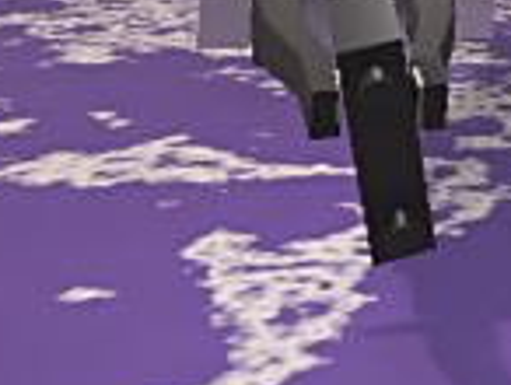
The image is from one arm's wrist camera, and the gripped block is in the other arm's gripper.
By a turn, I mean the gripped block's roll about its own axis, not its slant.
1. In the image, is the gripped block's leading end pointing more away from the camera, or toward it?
Toward
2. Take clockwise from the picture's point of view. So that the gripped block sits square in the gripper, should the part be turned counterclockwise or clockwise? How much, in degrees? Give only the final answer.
Clockwise, 12 degrees
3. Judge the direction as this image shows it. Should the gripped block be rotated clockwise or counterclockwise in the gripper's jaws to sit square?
Clockwise
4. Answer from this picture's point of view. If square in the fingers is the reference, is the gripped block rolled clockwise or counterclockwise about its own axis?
Counterclockwise
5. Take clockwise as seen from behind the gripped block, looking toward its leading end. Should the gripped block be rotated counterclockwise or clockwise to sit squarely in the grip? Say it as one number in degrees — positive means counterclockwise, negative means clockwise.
12
